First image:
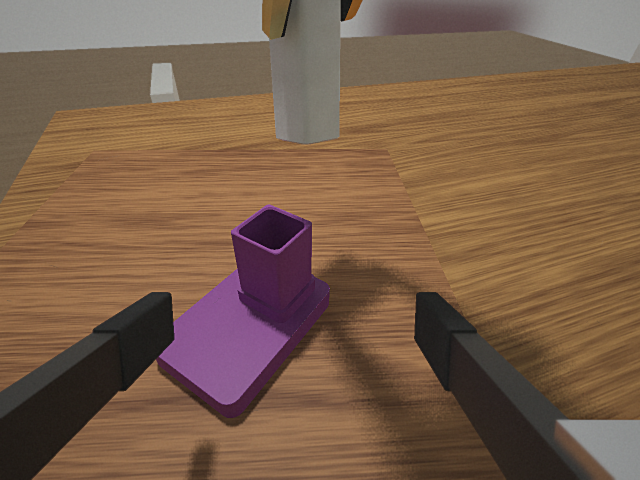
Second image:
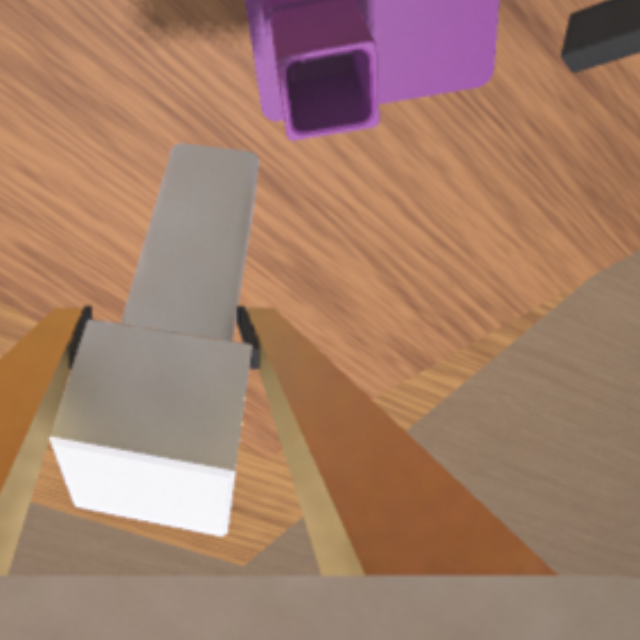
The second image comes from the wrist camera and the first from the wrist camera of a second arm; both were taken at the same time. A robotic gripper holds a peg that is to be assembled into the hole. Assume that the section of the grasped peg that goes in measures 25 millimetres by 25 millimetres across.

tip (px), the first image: [307, 138]
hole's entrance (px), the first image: [272, 226]
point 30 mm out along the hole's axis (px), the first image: [267, 172]
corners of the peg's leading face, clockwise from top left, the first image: [275, 138], [309, 132], [340, 138], [306, 145]
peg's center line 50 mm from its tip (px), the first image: [304, 23]
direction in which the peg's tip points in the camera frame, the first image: [0.01, 0.89, 0.45]
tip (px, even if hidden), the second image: [214, 177]
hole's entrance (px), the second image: [329, 93]
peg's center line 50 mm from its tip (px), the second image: [182, 319]
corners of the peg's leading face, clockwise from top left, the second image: [173, 142], [257, 152], [251, 210], [175, 200]
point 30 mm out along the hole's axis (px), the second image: [343, 141]
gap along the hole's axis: 31 mm
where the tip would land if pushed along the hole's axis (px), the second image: [214, 126]
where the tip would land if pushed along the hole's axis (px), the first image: [307, 190]
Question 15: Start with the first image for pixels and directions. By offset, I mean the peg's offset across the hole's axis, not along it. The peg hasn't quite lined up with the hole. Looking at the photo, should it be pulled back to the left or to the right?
It should be pulled back to the left.
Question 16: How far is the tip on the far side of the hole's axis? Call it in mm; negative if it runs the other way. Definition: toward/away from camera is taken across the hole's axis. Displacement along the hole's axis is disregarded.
32
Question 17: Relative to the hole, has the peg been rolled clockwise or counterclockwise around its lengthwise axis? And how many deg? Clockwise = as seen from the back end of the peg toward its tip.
clockwise, 13°
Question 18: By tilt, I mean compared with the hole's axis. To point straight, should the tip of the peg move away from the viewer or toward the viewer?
away
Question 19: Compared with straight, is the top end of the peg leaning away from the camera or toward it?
Away
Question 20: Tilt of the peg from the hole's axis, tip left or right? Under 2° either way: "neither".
neither
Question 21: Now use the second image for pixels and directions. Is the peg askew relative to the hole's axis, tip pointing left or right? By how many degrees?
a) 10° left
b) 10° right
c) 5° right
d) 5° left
b
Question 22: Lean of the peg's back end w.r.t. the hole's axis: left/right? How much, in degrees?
left, 10°
